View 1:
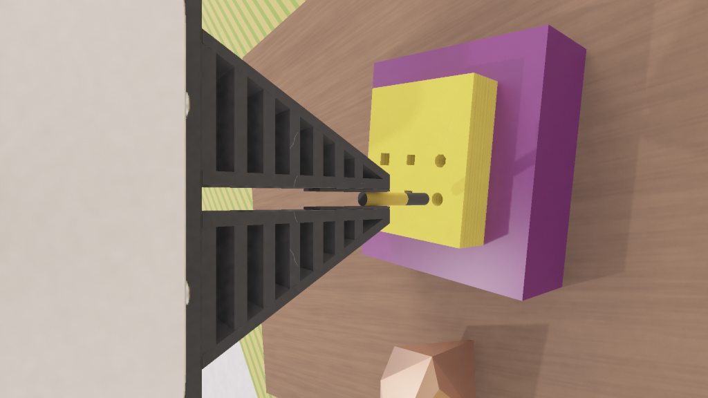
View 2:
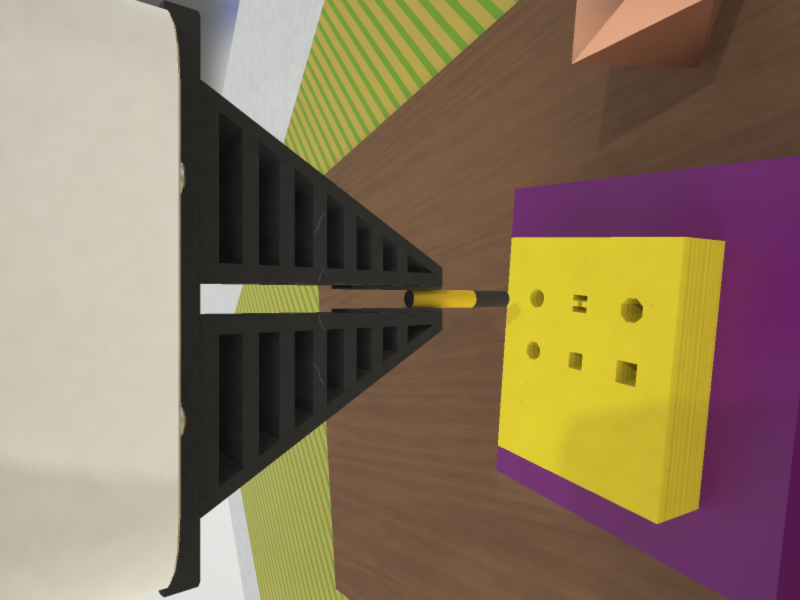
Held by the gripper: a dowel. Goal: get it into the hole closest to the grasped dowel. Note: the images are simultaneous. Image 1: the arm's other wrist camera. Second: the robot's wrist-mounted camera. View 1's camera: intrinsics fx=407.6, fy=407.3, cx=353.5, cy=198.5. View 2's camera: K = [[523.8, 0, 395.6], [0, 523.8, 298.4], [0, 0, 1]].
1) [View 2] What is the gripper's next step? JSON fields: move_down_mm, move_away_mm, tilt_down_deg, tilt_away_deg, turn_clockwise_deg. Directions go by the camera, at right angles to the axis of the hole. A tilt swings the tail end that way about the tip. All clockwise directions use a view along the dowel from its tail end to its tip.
{"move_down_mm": -0.1, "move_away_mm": -2.0, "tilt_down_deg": 0, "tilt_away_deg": 0, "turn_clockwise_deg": 0}
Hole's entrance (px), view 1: (437, 199)
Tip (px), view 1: (424, 199)
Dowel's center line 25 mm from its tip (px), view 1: (371, 199)
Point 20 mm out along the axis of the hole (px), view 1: (399, 199)
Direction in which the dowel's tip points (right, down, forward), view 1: [0.75, 0.00, 0.66]
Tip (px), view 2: (503, 298)
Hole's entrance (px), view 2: (536, 298)
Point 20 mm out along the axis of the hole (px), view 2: (477, 298)
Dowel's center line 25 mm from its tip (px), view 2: (422, 298)
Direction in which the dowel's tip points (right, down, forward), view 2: [0.86, 0.00, 0.51]
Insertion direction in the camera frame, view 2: [0.86, 0.00, 0.51]
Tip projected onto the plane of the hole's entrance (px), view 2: (531, 298)
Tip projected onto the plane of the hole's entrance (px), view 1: (441, 199)
